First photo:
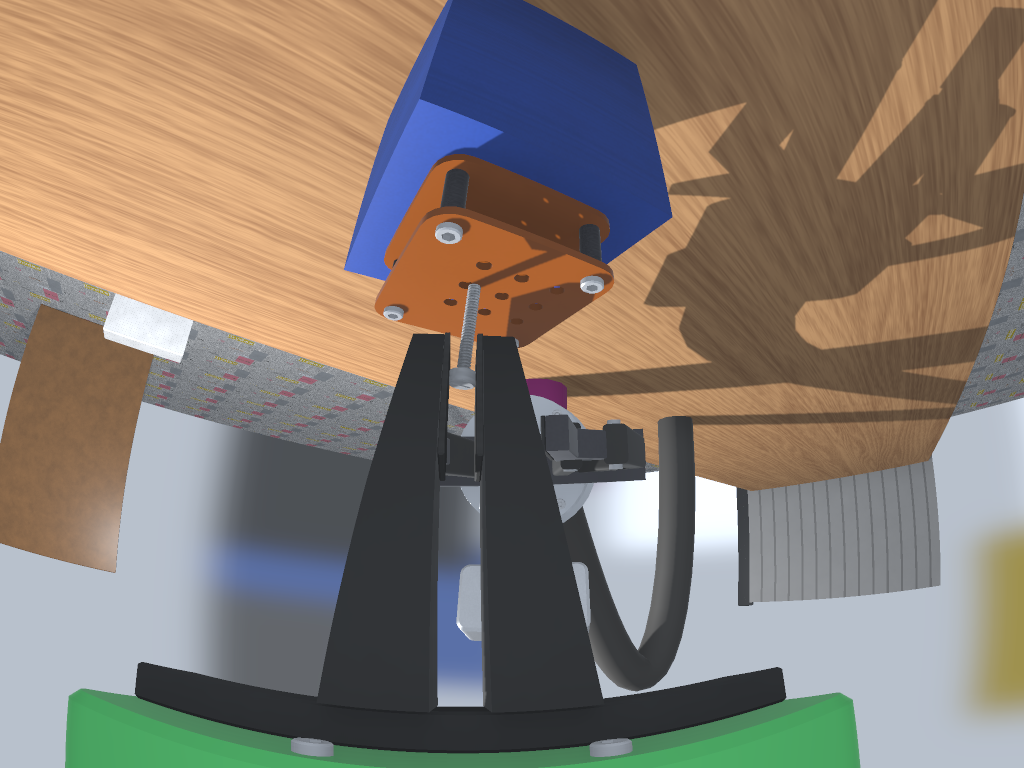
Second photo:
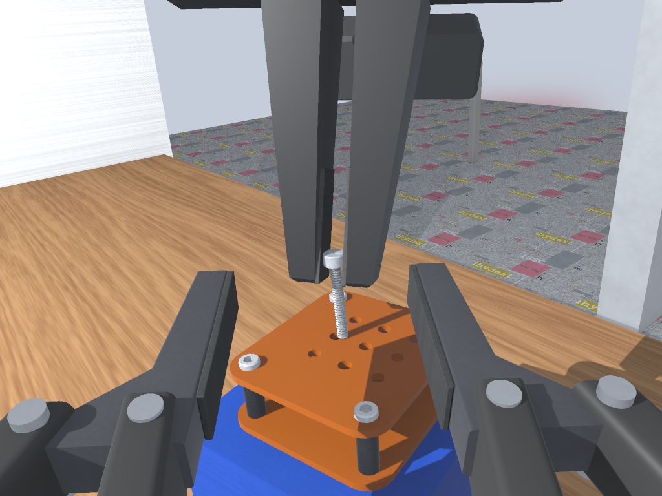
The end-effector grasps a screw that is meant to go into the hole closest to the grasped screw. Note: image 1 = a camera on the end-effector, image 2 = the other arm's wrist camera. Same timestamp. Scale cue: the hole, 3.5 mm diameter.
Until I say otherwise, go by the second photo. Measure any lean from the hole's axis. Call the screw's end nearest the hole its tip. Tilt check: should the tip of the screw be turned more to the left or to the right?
left
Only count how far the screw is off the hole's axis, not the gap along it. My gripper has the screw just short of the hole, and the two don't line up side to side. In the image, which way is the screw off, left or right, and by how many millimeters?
Right, 1.9 mm
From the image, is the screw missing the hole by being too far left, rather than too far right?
No
